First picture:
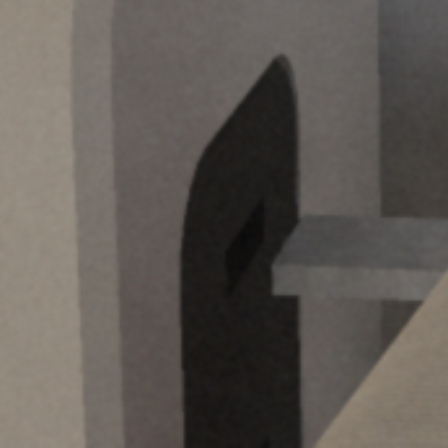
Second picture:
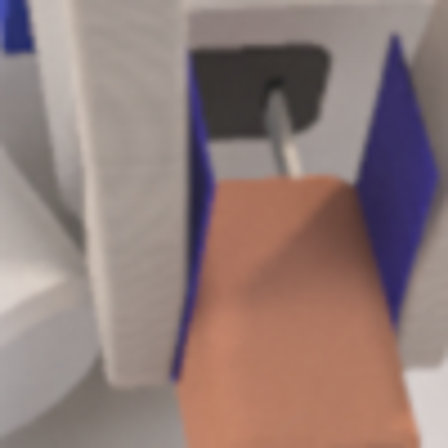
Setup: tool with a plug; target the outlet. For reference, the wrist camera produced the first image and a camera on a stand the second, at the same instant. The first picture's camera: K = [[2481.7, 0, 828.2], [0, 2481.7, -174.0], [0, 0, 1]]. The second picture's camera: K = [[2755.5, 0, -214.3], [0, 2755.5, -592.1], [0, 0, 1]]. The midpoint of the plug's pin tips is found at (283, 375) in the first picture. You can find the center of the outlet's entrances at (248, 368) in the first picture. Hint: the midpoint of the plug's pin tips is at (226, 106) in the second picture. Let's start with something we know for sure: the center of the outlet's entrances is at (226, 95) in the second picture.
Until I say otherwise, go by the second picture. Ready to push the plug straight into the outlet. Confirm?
Yes. It's lined up and straight, so slide it straight in.
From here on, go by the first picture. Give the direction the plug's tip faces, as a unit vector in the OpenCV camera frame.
[-1.00, -0.03, 0.02]
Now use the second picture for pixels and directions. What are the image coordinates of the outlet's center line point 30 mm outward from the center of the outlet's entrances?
(270, 293)
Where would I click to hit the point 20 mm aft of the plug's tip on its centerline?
(255, 236)
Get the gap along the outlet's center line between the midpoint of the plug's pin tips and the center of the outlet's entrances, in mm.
1.7 mm
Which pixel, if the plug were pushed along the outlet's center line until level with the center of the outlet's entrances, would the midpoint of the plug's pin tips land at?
(224, 95)
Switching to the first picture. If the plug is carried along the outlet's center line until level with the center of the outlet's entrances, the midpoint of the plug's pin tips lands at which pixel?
(249, 374)
